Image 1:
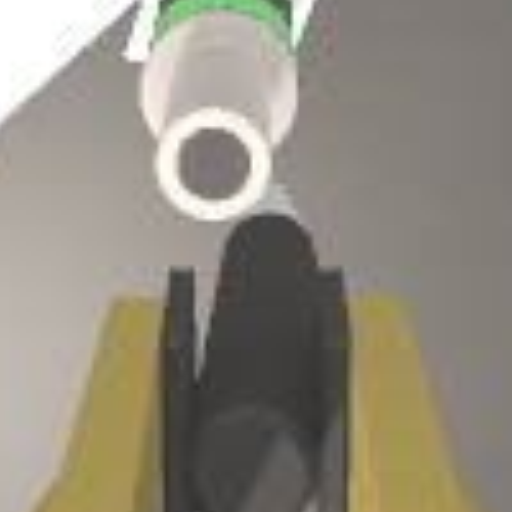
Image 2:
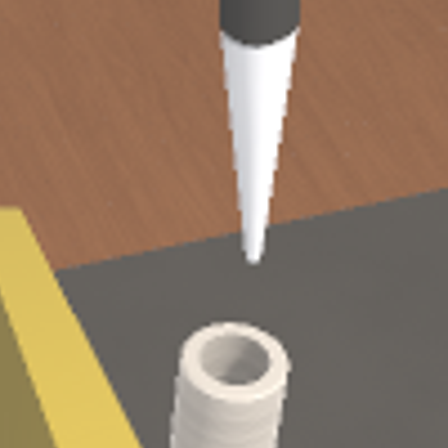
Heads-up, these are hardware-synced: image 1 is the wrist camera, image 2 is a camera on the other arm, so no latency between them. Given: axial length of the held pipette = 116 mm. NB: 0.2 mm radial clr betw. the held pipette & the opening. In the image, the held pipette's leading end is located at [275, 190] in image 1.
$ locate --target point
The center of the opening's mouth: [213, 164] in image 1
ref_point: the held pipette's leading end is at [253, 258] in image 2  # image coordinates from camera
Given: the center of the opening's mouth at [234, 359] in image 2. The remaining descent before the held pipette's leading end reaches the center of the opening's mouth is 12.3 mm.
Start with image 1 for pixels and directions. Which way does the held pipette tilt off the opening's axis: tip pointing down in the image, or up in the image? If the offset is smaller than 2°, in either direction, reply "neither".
Down
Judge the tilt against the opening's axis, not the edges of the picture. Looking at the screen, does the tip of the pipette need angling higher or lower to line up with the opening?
Higher
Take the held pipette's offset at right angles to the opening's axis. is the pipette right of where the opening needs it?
yes
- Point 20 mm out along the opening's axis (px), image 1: [210, 205]
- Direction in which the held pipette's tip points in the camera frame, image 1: [0.02, -0.27, 0.96]
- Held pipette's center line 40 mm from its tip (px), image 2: [259, 26]
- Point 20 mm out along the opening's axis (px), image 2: [249, 256]
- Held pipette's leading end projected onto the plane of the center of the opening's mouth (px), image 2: [243, 320]
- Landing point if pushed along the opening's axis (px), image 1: [274, 165]
